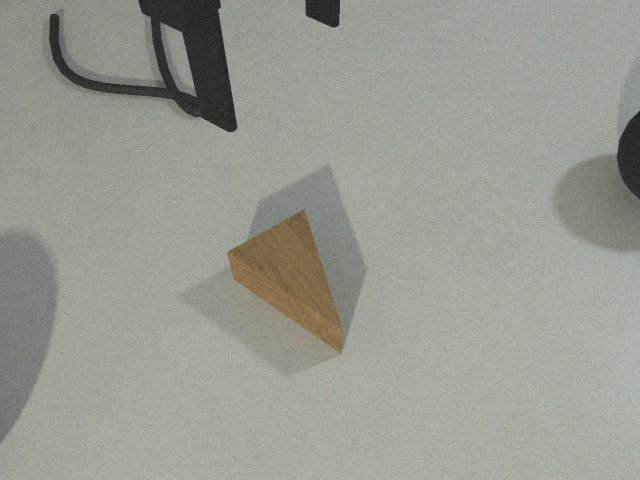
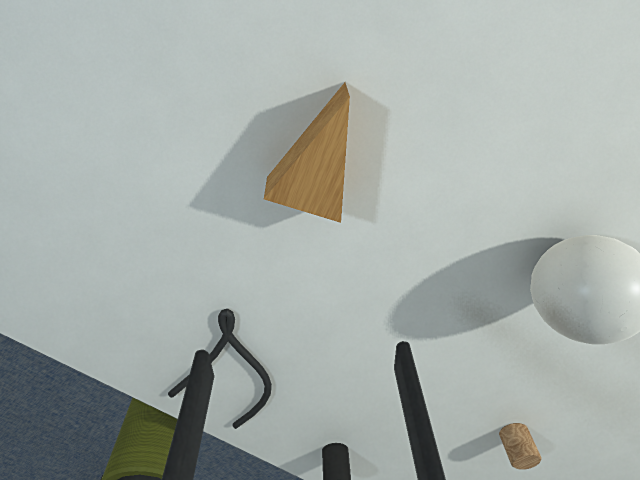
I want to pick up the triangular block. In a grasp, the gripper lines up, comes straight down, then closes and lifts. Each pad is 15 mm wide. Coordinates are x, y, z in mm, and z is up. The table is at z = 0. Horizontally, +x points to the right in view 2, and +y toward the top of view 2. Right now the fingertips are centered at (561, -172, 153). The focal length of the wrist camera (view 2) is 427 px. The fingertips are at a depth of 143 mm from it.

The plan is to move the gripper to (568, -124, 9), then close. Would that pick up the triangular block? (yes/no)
yes

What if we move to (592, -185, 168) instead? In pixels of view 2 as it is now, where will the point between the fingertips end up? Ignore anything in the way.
(399, 421)

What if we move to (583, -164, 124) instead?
(359, 281)

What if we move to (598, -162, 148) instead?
(411, 325)

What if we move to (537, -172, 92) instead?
(248, 252)
